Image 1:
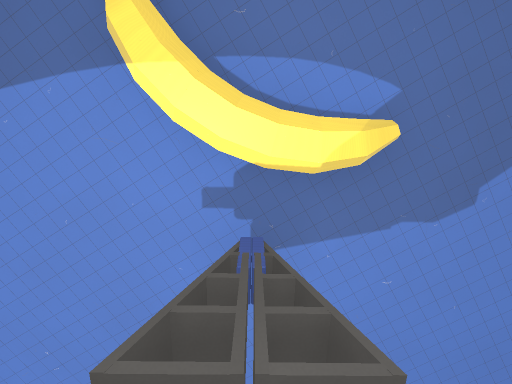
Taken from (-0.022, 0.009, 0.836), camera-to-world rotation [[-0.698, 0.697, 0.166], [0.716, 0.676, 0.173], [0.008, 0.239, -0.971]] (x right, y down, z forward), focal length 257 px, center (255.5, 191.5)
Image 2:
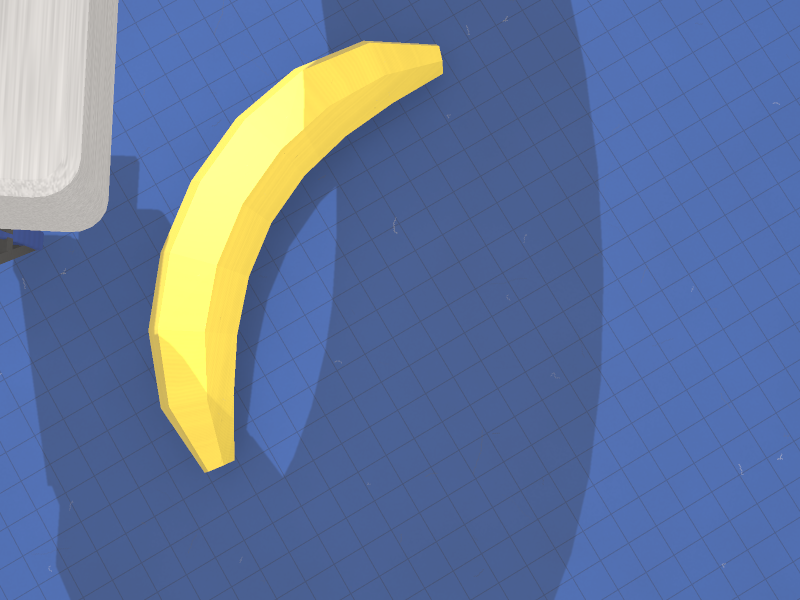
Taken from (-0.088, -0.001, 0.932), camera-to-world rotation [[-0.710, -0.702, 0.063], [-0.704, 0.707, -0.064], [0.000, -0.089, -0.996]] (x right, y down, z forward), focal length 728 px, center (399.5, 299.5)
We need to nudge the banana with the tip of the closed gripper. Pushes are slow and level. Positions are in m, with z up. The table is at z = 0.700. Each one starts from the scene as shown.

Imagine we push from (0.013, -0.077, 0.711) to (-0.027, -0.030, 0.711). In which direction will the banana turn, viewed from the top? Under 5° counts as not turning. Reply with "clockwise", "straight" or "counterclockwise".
clockwise

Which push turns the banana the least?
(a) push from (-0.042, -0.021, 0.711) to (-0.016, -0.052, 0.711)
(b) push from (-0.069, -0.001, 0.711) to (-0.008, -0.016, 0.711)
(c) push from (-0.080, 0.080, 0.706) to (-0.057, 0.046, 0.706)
(c)
